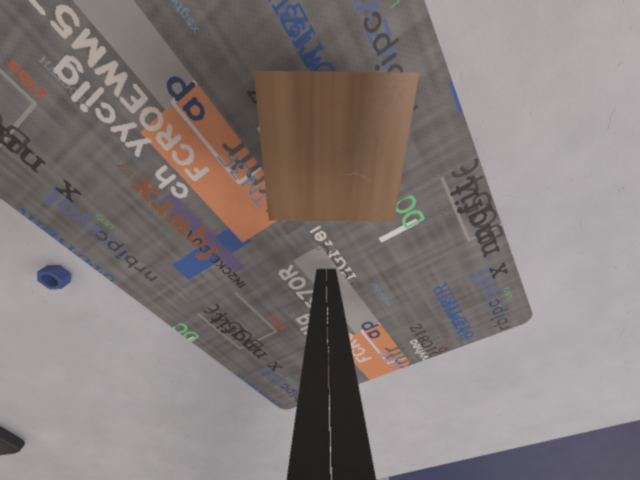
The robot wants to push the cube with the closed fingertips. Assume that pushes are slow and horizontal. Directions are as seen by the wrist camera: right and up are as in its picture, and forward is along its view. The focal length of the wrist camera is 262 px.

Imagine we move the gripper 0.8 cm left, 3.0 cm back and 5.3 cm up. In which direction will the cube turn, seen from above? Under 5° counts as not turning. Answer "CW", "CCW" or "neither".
CW

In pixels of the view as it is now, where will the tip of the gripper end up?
[309, 159]

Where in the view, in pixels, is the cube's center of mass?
[331, 143]

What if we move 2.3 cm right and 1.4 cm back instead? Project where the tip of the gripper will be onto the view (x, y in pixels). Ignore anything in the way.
[374, 277]

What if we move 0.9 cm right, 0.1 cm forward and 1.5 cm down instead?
[343, 301]

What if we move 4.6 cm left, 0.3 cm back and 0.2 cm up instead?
[239, 271]
